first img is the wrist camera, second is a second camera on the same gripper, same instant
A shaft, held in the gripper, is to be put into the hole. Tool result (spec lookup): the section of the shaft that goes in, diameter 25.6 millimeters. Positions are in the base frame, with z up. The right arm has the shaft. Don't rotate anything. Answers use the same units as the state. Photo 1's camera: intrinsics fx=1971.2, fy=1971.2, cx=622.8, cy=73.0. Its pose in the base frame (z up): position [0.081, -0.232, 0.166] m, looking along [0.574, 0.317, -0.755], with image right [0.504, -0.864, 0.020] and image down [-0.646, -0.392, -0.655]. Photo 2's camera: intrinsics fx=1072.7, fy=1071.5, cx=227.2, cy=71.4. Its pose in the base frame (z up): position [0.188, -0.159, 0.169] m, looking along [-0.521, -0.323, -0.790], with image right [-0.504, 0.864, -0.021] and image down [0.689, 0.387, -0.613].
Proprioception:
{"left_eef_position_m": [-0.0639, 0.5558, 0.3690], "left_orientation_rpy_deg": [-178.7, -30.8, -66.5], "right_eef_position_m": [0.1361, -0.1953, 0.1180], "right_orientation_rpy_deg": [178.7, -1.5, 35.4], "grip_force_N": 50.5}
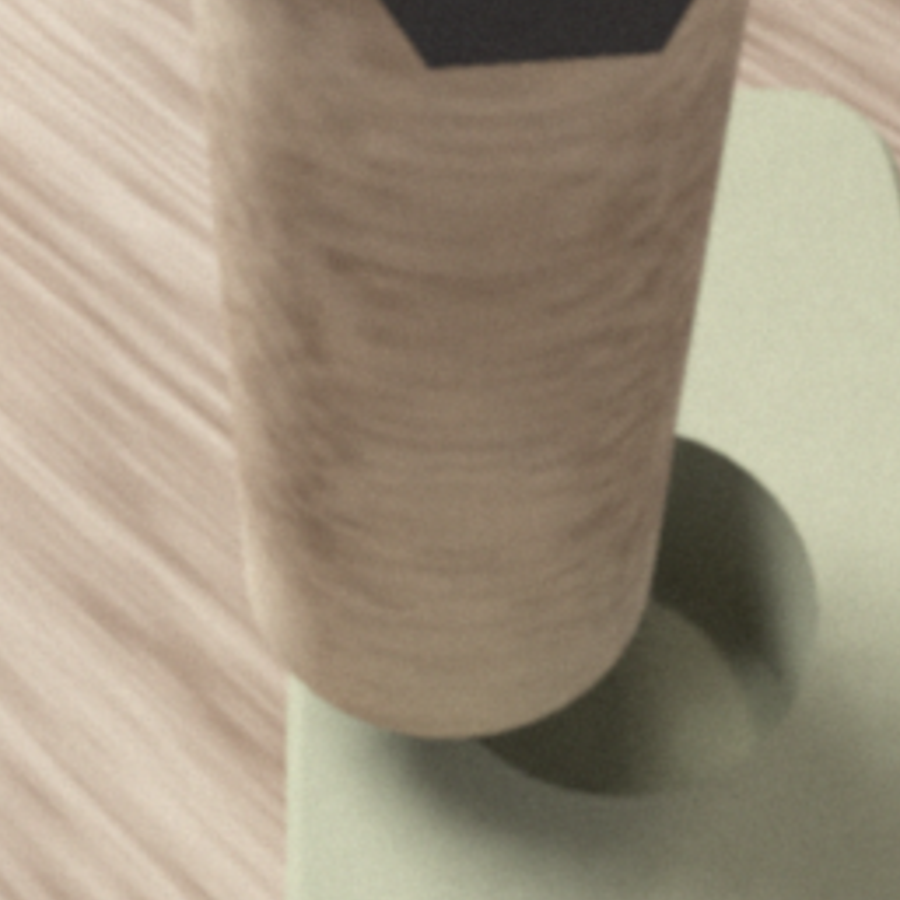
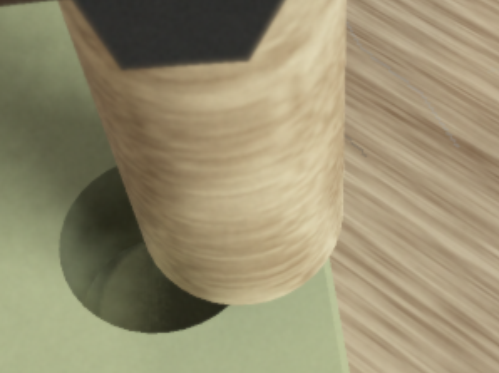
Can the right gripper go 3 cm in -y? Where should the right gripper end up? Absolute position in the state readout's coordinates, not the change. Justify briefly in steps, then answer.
Now at [0.1361, -0.1953, 0.1180]
Move by [0.0000, -0.0300, 0.0000]
x: 0.1361 + 0.0000 = 0.1361
y: -0.1953 - 0.0300 = -0.2253
z: 0.1180 + 0.0000 = 0.1180
Answer: [0.1361, -0.2253, 0.1180]
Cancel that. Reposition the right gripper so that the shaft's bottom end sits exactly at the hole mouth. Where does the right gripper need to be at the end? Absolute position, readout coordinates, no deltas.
[0.1418, -0.2045, 0.1106]
